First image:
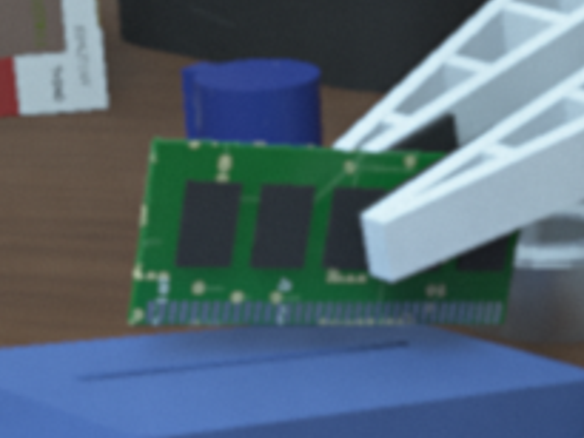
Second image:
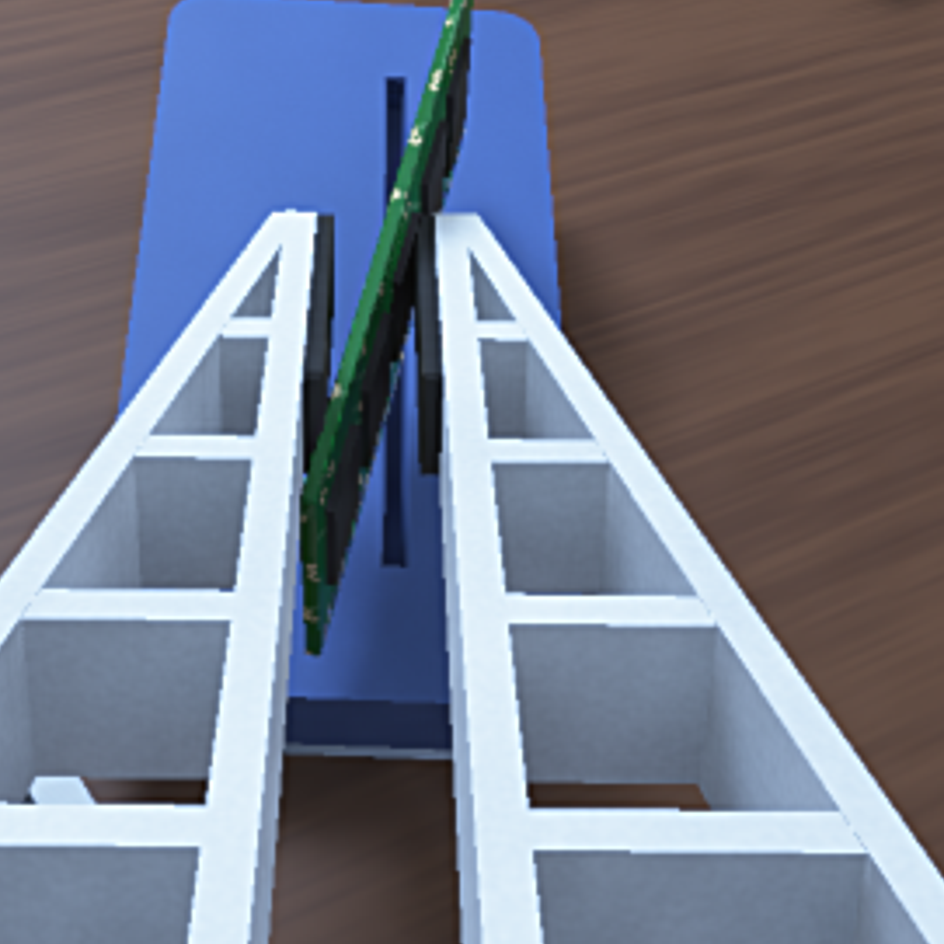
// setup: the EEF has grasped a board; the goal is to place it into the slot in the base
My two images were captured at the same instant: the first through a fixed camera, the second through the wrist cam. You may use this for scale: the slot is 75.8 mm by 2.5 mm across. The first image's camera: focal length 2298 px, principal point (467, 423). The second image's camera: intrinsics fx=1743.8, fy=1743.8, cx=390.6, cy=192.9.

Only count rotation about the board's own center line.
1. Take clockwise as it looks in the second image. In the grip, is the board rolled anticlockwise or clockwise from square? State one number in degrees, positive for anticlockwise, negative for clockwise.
-13
